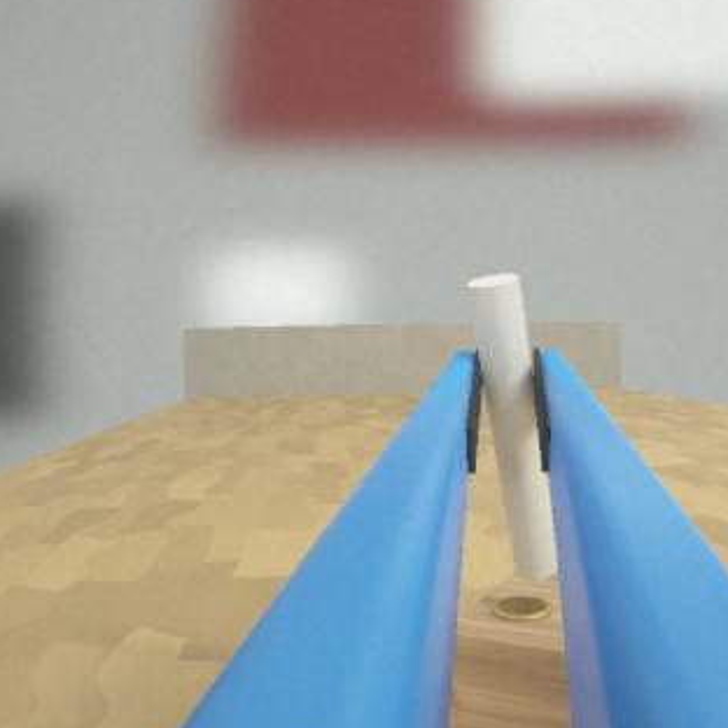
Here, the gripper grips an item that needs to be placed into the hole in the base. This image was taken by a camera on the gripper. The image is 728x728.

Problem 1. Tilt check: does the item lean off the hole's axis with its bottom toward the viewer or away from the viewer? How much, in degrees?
away, 17.3°

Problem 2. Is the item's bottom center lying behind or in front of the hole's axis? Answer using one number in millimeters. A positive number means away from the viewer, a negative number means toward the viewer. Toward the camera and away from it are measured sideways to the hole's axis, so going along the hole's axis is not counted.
+0.7

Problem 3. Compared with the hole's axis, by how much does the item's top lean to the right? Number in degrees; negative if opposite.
-7.0

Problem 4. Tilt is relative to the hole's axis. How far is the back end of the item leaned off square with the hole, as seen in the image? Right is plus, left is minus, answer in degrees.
-7.0°
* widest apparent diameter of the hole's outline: 49 px
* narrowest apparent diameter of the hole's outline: 18 px
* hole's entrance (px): [521, 605]
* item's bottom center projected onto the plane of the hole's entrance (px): [536, 604]
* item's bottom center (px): [536, 567]
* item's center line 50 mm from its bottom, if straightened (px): [535, 364]
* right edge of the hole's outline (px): [546, 605]
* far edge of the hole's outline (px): [522, 596]
